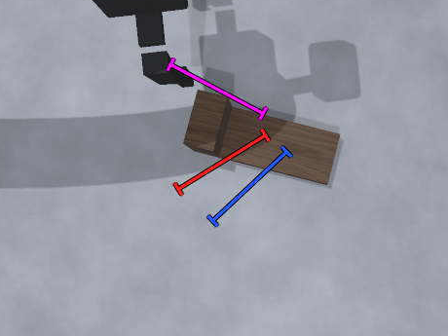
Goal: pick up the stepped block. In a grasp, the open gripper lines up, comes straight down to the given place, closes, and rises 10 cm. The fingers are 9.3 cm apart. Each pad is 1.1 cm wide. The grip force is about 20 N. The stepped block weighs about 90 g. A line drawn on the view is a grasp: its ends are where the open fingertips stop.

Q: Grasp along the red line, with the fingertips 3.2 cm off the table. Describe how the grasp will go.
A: The fingers miss it, and close on air.
